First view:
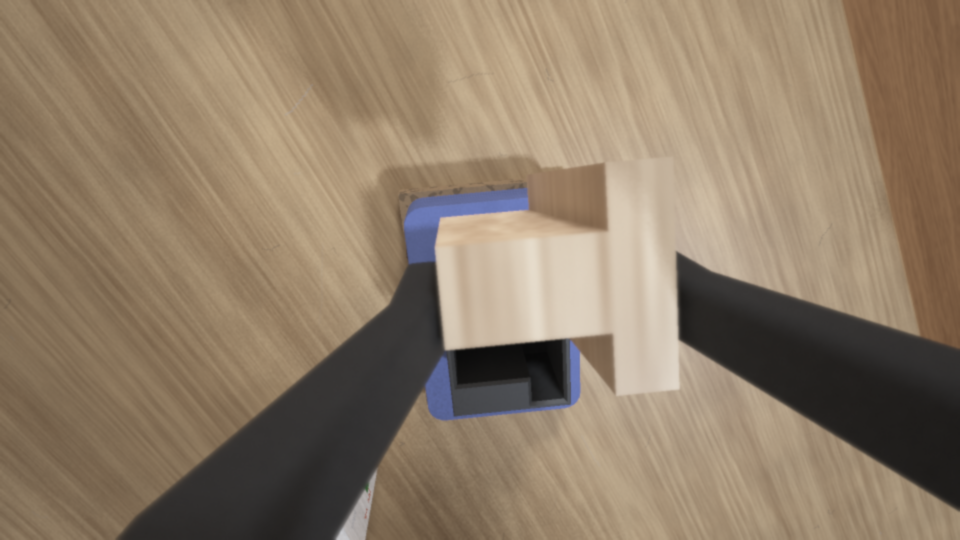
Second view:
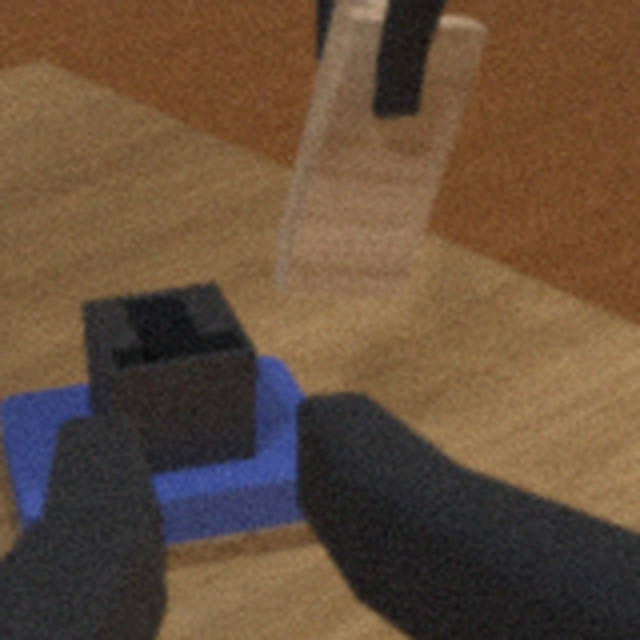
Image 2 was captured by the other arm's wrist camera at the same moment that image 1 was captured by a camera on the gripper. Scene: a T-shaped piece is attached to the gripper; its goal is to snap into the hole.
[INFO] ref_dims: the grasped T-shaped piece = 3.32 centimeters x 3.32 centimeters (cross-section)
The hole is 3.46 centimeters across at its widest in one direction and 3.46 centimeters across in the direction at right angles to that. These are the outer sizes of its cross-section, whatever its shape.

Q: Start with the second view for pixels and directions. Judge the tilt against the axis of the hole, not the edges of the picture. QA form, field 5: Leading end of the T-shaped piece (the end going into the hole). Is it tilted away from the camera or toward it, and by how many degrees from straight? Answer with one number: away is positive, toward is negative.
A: -2°
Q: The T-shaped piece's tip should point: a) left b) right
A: b
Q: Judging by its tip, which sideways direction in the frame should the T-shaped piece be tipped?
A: Right
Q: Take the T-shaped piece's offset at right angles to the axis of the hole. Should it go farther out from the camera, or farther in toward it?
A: Farther in toward the camera, 13.0 mm.
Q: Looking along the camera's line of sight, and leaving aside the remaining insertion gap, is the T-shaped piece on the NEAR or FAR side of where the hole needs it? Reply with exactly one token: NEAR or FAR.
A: FAR
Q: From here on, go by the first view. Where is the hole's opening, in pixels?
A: (509, 359)
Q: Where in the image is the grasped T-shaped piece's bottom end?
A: (504, 239)
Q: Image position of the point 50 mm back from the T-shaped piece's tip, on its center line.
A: (534, 266)
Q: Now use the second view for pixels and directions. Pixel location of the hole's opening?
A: (166, 324)
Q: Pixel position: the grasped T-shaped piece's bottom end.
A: (320, 268)
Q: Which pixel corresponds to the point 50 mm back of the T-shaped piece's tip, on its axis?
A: (371, 87)
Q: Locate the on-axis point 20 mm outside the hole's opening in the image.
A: (164, 258)
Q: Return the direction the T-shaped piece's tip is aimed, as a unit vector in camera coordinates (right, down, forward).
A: [-0.14, 0.81, 0.56]
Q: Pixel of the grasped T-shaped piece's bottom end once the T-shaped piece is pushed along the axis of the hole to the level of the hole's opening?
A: (318, 300)
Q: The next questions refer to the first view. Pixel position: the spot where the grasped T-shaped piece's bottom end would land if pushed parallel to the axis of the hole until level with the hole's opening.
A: (500, 229)
